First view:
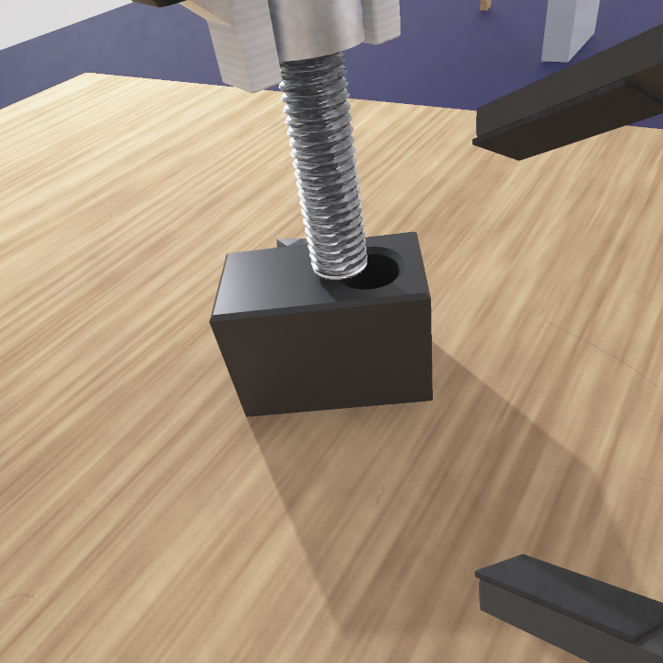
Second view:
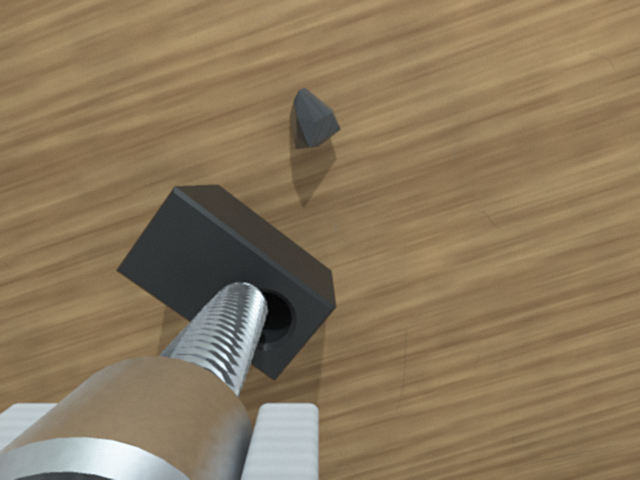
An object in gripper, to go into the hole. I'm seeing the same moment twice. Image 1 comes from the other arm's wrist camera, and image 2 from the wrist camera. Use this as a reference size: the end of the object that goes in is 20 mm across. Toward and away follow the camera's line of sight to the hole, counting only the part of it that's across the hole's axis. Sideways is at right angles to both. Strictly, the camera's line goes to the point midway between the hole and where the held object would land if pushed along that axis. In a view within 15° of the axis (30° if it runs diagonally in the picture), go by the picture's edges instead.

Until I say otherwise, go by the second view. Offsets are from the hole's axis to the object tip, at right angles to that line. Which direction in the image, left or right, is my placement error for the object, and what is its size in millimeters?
Left, 9.7 mm
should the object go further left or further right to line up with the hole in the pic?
further right
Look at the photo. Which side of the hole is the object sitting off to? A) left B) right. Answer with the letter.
A
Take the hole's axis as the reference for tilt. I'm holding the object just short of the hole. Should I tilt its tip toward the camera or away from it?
Toward the camera.
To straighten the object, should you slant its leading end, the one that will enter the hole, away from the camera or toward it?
toward
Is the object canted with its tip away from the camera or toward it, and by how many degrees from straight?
Tip away from the camera, 4.4°
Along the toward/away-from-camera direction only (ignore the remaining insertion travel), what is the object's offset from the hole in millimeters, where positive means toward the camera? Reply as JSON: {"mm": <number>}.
{"mm": 1.7}
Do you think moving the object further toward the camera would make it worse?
Yes
